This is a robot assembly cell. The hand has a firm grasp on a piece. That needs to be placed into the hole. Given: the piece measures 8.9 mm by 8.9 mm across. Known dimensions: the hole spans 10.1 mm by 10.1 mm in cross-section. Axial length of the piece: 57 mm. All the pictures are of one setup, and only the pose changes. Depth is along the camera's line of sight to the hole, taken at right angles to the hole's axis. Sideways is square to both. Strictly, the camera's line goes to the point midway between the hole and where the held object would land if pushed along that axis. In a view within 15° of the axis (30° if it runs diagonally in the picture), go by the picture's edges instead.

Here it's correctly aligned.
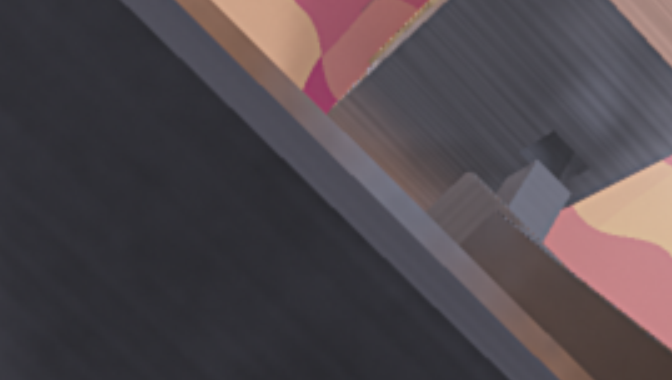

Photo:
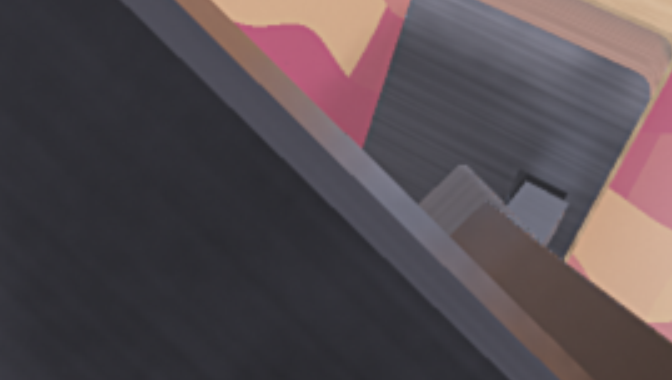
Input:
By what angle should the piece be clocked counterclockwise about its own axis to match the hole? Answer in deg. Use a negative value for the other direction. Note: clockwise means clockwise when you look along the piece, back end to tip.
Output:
0
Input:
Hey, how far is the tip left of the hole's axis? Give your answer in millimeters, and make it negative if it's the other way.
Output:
-1.7
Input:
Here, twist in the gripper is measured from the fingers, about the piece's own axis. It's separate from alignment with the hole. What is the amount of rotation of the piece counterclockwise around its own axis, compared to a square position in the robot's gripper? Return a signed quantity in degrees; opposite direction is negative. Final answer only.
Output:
+26
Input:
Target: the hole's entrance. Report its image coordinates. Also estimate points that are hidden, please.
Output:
(533, 201)

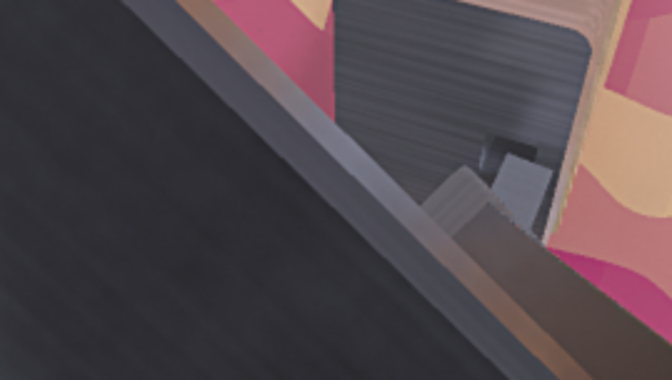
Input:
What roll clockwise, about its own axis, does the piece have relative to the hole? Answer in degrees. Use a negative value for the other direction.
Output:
+6
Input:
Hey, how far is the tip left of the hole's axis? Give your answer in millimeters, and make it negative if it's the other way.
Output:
-4.2
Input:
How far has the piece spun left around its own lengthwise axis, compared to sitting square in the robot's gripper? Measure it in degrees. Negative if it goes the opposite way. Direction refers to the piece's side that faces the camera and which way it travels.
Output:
+28
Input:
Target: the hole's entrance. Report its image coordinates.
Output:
(507, 159)

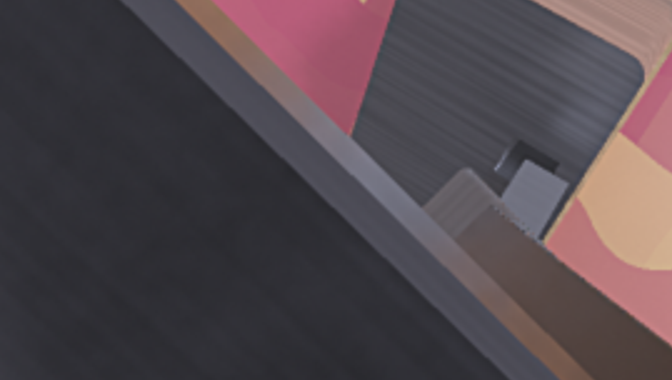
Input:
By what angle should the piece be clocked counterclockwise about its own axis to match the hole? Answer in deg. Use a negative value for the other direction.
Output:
+1
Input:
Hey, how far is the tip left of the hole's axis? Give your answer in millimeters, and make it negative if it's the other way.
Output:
-3.9
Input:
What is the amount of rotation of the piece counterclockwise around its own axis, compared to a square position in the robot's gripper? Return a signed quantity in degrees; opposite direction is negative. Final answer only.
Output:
+22
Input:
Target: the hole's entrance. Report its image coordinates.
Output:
(526, 167)

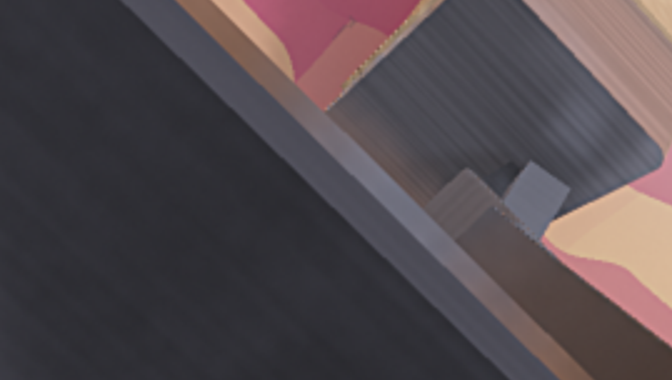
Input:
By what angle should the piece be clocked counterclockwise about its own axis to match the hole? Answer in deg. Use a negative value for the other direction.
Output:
-15
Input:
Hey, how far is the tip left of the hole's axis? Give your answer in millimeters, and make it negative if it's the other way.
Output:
-4.1
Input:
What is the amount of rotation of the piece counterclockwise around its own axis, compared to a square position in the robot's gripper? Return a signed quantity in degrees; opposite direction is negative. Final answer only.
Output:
+15
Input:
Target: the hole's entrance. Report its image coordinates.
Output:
(512, 188)
